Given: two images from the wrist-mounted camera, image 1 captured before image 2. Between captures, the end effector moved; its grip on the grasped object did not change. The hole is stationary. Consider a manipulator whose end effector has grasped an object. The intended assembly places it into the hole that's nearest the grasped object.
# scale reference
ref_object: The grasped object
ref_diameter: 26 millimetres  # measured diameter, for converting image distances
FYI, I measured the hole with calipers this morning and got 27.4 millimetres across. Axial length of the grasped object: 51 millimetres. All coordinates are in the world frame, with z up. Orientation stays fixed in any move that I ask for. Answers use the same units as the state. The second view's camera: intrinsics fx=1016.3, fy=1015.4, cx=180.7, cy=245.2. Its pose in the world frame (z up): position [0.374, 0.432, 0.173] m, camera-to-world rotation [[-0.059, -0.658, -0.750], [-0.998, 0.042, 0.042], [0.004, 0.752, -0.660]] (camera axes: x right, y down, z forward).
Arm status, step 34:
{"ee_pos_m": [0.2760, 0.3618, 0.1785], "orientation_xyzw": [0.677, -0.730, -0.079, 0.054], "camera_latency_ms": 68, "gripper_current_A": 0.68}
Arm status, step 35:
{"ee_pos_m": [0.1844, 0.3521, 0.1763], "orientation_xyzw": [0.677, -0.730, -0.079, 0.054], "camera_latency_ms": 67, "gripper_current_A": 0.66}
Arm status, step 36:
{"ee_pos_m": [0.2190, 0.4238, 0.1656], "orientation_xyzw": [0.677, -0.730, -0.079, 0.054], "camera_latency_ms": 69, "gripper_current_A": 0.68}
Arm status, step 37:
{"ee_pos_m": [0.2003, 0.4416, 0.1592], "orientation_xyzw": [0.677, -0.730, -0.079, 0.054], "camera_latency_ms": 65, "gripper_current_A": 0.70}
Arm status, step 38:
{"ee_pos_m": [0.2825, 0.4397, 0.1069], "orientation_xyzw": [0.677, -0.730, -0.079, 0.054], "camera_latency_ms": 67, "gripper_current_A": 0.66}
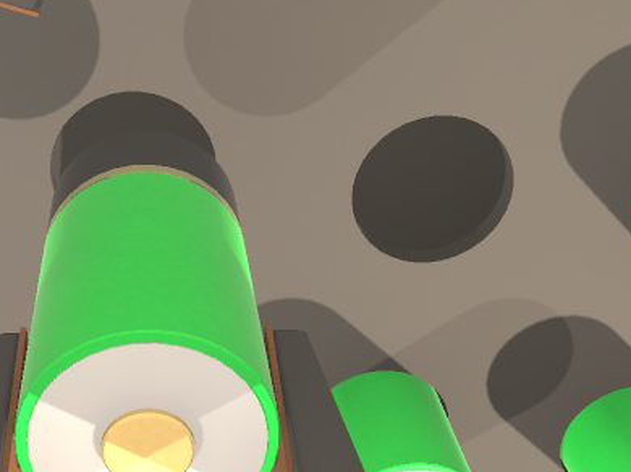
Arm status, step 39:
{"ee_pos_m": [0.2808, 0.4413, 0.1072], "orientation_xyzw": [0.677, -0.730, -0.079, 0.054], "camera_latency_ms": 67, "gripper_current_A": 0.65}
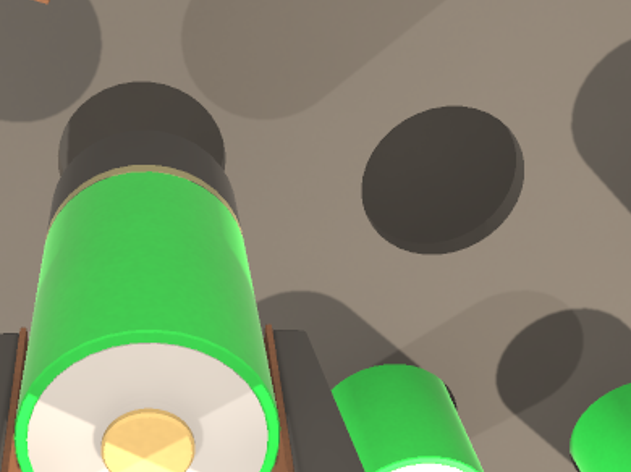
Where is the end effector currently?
[0.2808, 0.4413, 0.1072]

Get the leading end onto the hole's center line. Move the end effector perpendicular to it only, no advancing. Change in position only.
[-0.0024, 0.0004, 0.0009]

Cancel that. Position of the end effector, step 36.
[0.2190, 0.4238, 0.1656]

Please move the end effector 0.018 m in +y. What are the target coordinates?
[0.2808, 0.4593, 0.1072]
